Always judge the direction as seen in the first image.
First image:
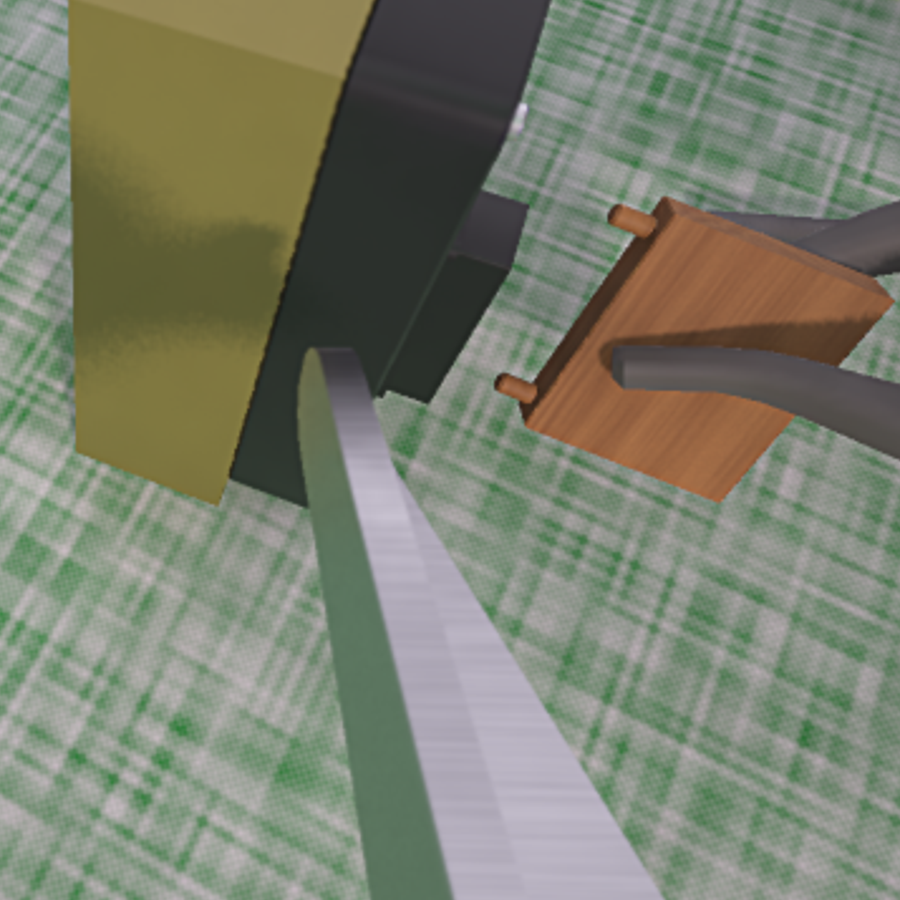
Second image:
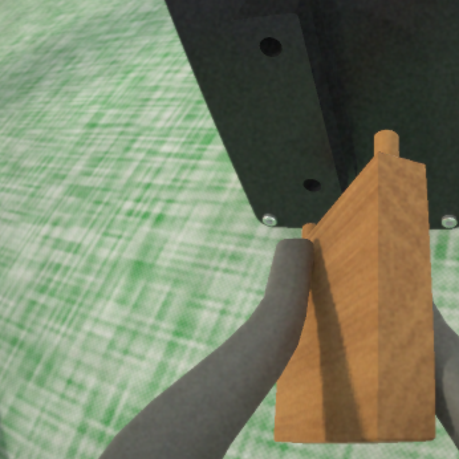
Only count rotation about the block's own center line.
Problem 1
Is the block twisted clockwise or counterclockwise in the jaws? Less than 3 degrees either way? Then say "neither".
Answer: counterclockwise
